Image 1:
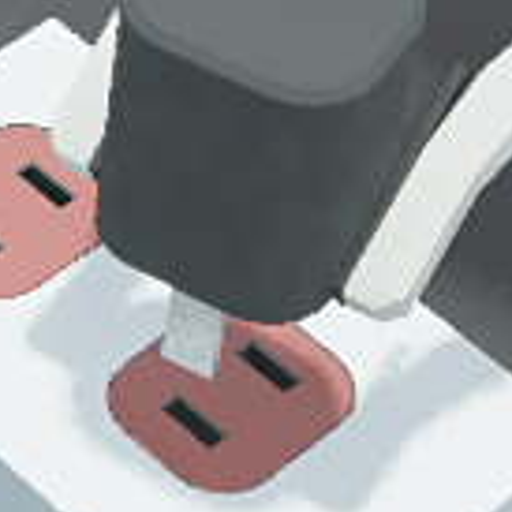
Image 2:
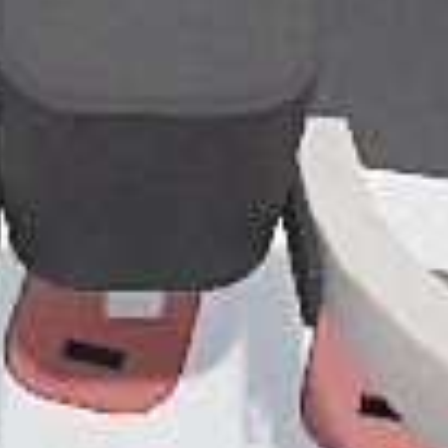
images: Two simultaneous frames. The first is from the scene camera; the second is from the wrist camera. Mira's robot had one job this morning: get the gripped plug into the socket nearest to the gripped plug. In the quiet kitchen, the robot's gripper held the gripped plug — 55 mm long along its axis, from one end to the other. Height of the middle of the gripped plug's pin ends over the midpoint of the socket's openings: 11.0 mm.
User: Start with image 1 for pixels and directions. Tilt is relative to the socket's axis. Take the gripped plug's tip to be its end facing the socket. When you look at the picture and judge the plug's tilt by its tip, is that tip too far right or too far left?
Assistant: The tip is too far right.
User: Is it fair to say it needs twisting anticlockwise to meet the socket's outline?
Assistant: No
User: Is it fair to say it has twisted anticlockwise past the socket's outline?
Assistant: Yes
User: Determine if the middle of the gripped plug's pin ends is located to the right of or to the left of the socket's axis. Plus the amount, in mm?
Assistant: left, 4 mm
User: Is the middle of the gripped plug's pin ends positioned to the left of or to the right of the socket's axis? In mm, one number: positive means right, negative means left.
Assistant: -4
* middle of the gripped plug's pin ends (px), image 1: (215, 329)
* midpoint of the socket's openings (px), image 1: (231, 393)
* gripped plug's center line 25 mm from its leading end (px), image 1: (240, 185)
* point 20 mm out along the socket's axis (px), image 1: (259, 286)
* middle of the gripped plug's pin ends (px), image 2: (132, 265)
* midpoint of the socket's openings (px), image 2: (106, 308)
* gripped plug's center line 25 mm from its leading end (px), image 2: (142, 162)
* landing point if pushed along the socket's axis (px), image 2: (132, 300)
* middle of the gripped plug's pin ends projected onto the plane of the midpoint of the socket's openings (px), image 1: (201, 386)
